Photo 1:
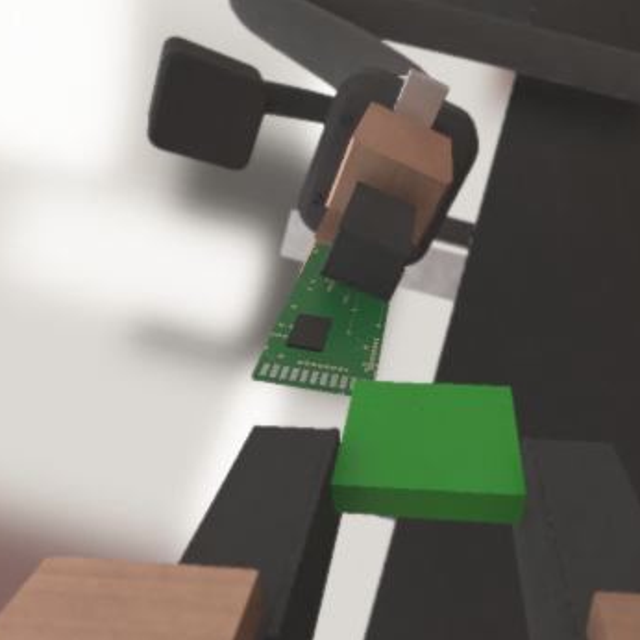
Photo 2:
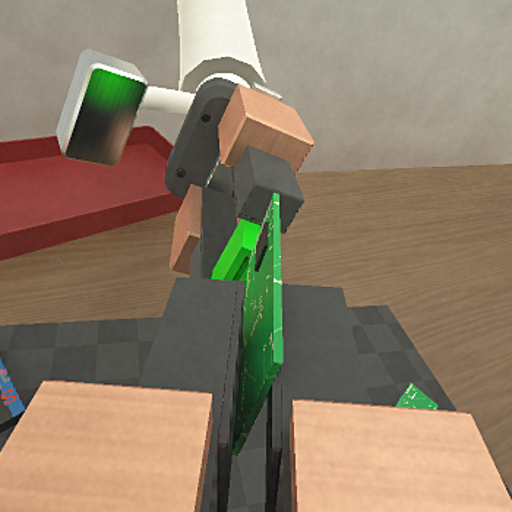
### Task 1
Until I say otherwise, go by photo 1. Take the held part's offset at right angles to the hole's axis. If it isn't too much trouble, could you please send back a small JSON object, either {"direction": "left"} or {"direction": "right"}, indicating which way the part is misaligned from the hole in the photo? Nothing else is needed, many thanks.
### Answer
{"direction": "left"}
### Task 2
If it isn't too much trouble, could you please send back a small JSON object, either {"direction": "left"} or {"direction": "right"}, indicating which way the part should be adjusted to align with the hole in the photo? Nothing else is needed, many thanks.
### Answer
{"direction": "right"}
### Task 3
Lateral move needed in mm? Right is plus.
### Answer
23.5 mm
